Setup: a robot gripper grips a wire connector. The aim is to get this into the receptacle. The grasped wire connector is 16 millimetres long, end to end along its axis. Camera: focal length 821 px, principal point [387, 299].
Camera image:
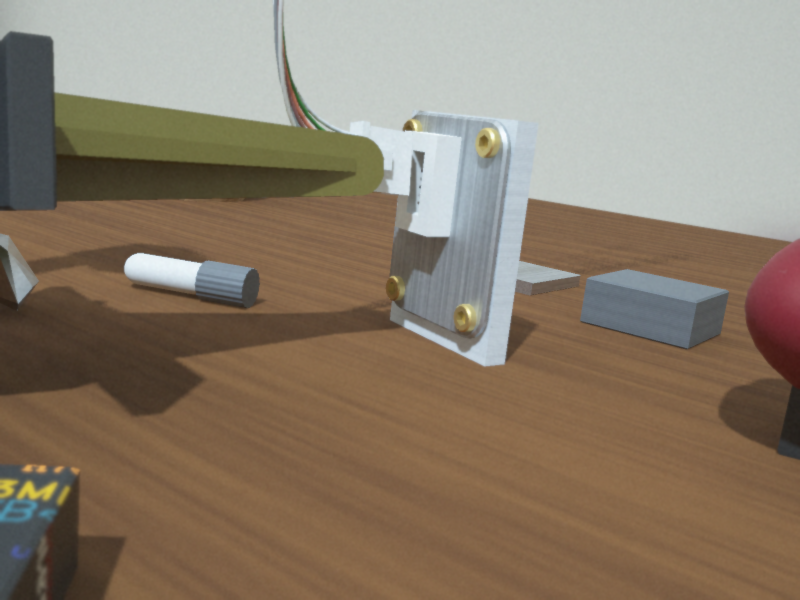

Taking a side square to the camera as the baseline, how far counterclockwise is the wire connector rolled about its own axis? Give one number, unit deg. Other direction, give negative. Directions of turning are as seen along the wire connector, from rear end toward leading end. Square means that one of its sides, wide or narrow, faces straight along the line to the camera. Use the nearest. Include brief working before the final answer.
Across its leading end, its midline runs from [403, 195] to [407, 134]
Square to the camera, that would run from [401, 195] to [410, 134]
So it's rolled about 8° counterclockwise
So: 8
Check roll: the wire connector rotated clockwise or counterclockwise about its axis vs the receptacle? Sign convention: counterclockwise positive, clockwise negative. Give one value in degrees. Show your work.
Across its leading end, its midline runs from [403, 195] to [407, 134]
Matched to the receptacle, that would run from [400, 195] to [410, 134]
So it's rolled about 9° counterclockwise
So: 9
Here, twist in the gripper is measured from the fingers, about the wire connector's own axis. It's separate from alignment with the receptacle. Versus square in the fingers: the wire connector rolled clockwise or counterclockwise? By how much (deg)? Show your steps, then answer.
Across its leading end, its midline runs from [403, 195] to [407, 134]
Square in the fingers, that would run from [403, 195] to [407, 134]
So it's rolled about 0°
So: 0°
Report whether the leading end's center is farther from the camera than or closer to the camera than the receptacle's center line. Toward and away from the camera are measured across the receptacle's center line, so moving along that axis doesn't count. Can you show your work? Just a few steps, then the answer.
Leading end at [405, 164], receptacle at [415, 182]
Gap along the axis ≈ 3.7 mm
Pushed straight in, it lands at [418, 165]
Its miss has a component of 1.5 px closer to the camera
Scale that way ≈ 2.32 px/mm
Offset = 1.5 / 2.32 = 0.6 mm
So: closer
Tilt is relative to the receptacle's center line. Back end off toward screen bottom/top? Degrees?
Toward screen top, 3°
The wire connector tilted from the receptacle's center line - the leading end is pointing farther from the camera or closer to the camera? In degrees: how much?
6° farther
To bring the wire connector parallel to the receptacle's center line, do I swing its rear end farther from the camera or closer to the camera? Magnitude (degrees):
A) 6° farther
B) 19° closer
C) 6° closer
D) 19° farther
A
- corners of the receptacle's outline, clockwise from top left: [413, 150], [425, 152], [417, 215], [406, 212]
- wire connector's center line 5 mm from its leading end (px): [390, 162]
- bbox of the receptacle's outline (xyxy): [406, 150, 425, 215]
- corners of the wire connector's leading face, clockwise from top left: [401, 134], [413, 133], [409, 195], [398, 195]
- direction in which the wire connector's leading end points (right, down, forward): [0.78, 0.01, 0.63]
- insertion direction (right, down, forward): [0.84, -0.04, 0.55]
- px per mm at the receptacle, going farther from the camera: 2.3
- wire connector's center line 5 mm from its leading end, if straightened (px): [388, 163]
